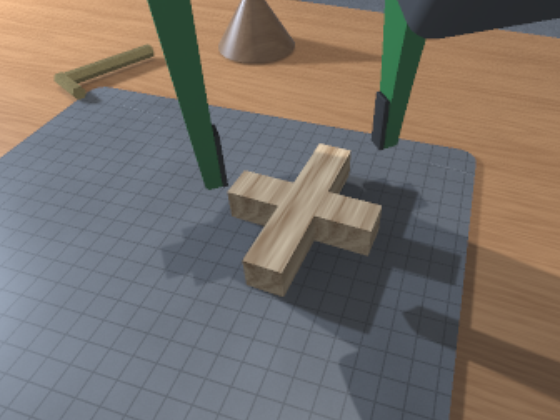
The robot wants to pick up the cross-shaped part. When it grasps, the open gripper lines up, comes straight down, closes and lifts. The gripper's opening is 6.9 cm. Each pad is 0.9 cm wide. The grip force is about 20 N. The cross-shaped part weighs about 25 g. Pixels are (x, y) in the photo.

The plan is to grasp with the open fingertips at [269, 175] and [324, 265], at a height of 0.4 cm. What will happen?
It's held firmly, and lifts cleanly.
